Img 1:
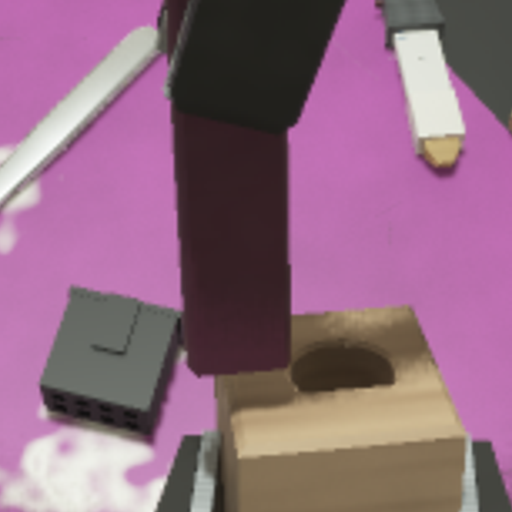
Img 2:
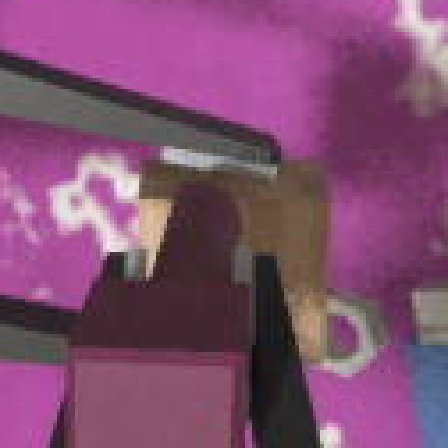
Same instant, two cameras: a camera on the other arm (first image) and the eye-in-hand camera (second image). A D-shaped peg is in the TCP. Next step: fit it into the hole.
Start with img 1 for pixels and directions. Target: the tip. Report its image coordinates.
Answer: [238, 355]
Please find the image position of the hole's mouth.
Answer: [342, 369]
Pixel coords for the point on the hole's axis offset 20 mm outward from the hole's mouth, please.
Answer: [345, 210]
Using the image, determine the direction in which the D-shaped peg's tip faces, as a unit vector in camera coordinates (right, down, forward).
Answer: [0.03, 0.89, 0.45]
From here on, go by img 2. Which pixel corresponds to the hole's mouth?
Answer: [231, 293]
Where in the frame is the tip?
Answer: [200, 222]
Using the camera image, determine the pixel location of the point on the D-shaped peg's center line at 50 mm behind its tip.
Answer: [171, 351]
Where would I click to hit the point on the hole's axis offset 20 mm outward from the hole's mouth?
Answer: [234, 345]
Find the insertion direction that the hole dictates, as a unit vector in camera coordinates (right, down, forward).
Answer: [0.07, -0.05, 1.00]
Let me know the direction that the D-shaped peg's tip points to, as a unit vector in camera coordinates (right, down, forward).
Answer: [0.13, -0.03, 0.99]
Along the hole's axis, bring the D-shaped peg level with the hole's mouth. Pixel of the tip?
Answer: [199, 210]
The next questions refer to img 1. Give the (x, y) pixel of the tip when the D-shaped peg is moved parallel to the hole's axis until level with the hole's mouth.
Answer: [239, 402]
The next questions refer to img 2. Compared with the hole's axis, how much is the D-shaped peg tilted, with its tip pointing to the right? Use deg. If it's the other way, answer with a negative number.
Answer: 3
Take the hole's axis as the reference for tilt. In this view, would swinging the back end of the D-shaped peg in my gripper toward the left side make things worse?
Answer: Yes
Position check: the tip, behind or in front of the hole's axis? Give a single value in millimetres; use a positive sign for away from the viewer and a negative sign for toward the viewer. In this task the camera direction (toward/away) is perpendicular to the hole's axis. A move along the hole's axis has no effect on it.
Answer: -12.3
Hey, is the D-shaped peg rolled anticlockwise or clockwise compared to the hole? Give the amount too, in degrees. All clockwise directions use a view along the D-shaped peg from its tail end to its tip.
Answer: 0°
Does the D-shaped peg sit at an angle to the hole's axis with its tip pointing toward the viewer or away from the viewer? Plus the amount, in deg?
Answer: away, 1°
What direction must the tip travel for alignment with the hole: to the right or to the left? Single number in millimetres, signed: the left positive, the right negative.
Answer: -3.9
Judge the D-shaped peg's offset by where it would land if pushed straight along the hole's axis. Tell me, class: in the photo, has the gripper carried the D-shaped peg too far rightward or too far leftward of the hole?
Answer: It has carried it too far leftward.
